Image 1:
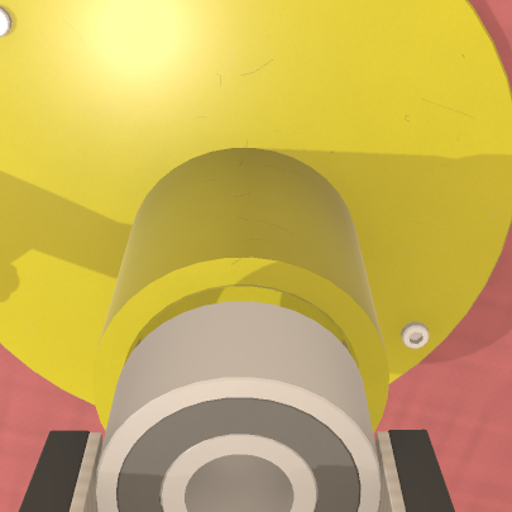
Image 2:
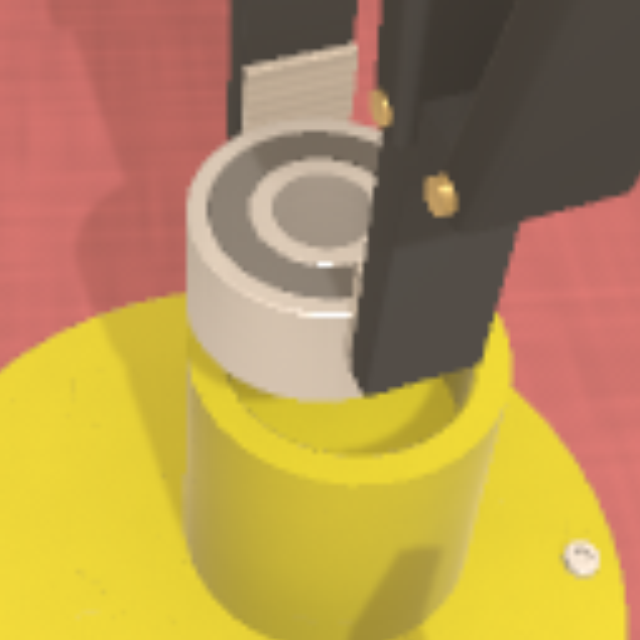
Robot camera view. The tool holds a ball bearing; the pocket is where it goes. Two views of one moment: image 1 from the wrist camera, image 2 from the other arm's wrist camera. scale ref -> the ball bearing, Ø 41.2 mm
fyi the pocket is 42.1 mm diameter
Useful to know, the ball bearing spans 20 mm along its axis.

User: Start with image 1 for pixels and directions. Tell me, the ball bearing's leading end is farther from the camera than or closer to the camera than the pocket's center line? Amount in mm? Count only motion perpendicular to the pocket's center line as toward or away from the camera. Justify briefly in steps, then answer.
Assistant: Image 1: leading end at [240, 409], pocket at [241, 388]
Image 2: leading end at [315, 296], pocket at [350, 347]
Let g be the gap along the axis, d the offset away from image 1's camera, and s the offset to the right in image 1
s ≈ -0.1 mm
In image 1 it looks 3.4 mm out along the axis: 0.6 g + 0.8 d = 3.4
In image 2 it looks -6.6 mm across the axis (right is positive): 0.87 d - 0.49 s = -6.6
Solving: g = 15.9 mm, d = -7.6 mm
Answer: Closer, 7.6 mm
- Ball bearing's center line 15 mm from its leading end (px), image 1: [239, 474]
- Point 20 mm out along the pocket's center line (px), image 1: [240, 463]
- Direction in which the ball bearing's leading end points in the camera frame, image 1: [-0.04, -0.39, 0.92]
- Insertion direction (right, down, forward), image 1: [-0.04, -0.39, 0.92]
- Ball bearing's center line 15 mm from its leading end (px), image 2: [321, 231]
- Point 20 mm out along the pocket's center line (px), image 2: [360, 267]
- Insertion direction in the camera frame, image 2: [-0.06, 0.71, 0.70]
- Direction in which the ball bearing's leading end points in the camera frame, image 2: [-0.06, 0.71, 0.70]
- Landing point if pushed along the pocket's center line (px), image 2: [308, 359]
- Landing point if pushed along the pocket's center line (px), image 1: [241, 353]
